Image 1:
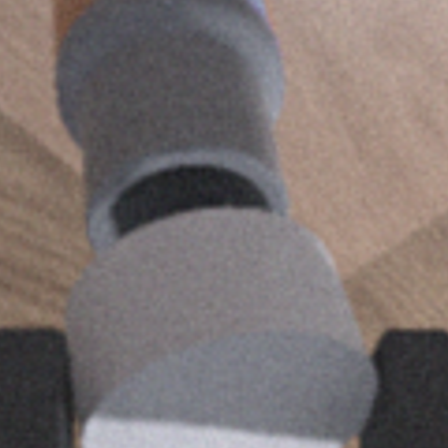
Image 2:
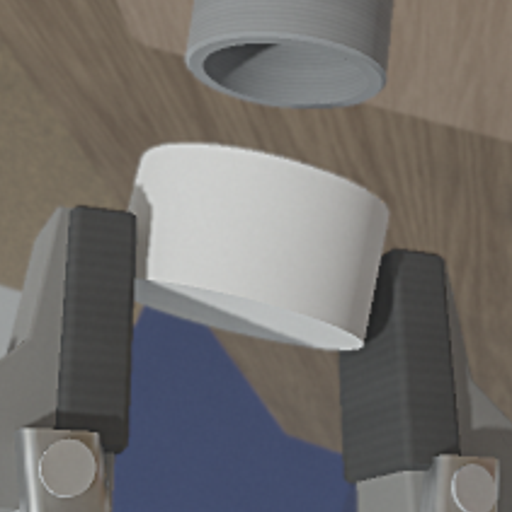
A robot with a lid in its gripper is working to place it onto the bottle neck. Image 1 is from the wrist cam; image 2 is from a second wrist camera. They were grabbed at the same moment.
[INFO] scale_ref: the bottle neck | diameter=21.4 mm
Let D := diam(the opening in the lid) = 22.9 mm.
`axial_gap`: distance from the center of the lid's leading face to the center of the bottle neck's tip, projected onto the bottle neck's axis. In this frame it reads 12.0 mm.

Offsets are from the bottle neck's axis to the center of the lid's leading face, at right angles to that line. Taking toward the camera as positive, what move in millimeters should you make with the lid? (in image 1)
-1.7 mm
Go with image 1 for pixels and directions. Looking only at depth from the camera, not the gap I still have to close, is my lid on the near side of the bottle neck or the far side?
It's on the near side.
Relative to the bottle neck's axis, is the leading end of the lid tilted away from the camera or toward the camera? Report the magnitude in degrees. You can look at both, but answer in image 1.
1° away
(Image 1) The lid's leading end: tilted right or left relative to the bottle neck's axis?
left
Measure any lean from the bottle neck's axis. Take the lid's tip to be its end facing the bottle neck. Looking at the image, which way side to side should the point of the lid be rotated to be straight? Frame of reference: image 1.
Right
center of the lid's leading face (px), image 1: (201, 307)
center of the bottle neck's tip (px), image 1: (188, 226)
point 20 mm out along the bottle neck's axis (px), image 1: (209, 386)
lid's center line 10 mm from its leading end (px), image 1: (224, 391)
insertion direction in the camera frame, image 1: [-0.12, -0.83, 0.55]
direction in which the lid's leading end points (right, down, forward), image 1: [-0.22, -0.80, 0.56]
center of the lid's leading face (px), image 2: (264, 187)
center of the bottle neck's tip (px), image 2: (284, 75)
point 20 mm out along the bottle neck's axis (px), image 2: (261, 260)
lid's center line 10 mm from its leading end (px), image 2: (242, 280)
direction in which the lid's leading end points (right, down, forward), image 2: [0.24, -0.93, 0.29]
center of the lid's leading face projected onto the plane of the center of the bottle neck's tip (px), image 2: (278, 80)
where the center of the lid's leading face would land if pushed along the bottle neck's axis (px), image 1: (189, 214)
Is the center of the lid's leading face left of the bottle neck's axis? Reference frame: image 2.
yes
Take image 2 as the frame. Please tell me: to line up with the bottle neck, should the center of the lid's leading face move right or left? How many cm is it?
0.06 cm right
